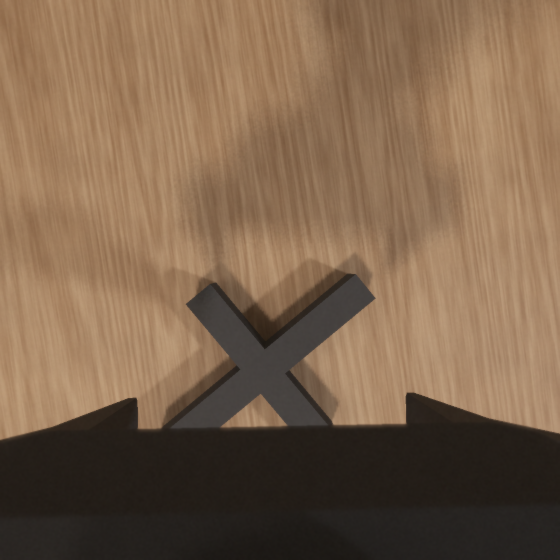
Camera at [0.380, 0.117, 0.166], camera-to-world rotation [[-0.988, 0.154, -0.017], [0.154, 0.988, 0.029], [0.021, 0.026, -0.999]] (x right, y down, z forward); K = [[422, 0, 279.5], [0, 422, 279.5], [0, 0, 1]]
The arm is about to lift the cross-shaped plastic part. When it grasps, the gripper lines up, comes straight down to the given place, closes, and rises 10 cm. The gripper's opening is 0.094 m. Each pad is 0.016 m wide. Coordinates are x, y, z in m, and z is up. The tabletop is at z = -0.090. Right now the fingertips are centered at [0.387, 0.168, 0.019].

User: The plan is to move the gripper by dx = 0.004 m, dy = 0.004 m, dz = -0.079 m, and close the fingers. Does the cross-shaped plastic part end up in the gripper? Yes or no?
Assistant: No

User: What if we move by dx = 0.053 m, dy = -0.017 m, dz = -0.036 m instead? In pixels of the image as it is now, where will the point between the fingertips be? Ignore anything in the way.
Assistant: [145, 367]

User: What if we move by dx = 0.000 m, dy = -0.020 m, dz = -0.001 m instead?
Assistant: [263, 359]

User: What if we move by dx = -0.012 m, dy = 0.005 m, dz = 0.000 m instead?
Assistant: [307, 425]

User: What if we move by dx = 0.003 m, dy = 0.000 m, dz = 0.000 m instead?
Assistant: [264, 417]
